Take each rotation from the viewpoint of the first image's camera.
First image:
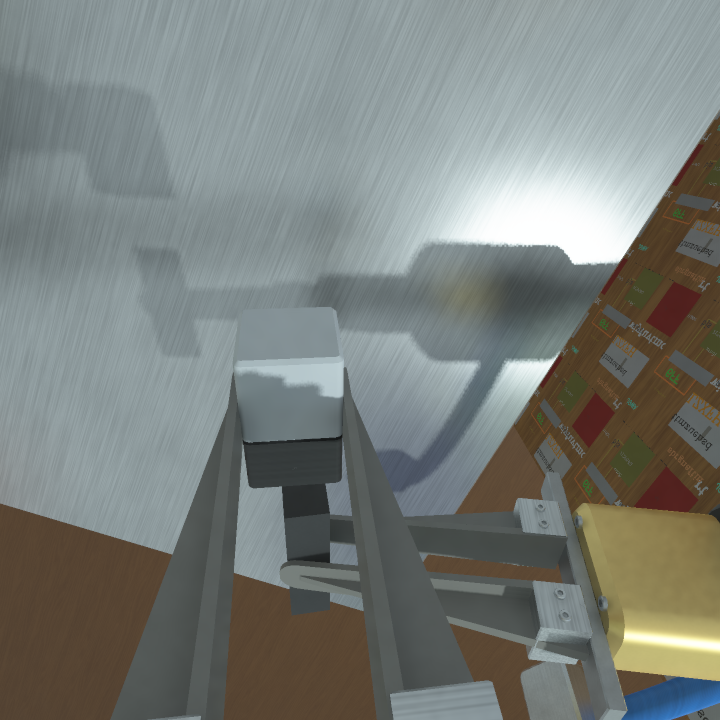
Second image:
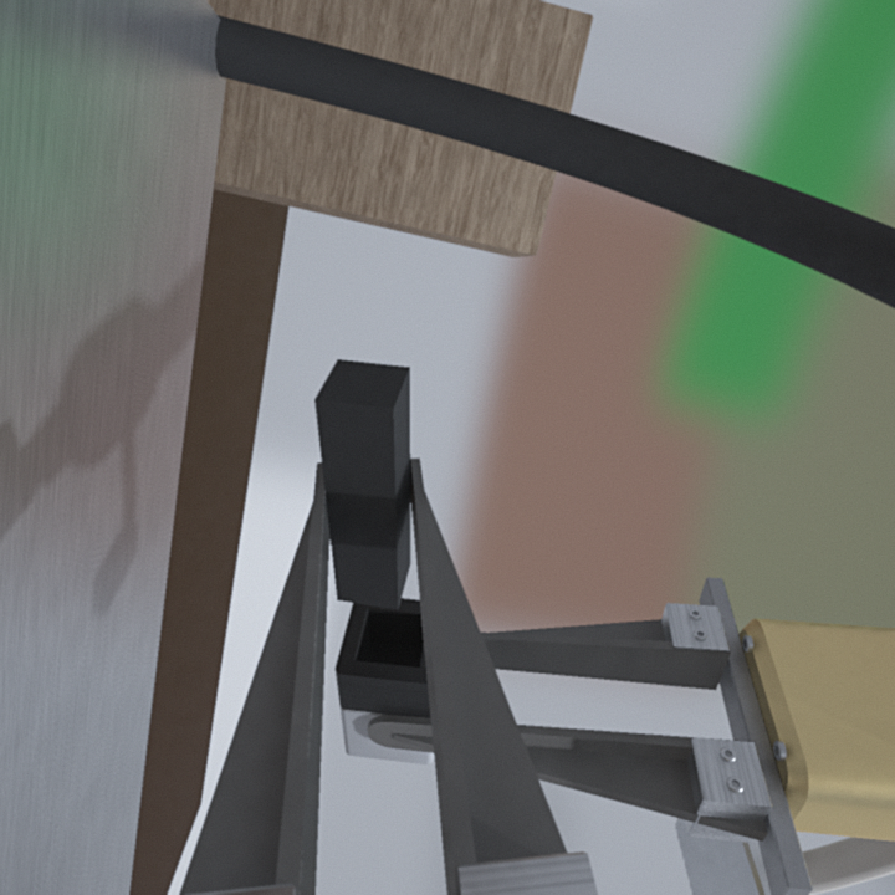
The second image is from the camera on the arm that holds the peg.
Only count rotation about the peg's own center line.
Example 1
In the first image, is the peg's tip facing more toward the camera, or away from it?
Toward
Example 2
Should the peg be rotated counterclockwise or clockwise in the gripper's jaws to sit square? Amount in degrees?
Clockwise, 15 degrees
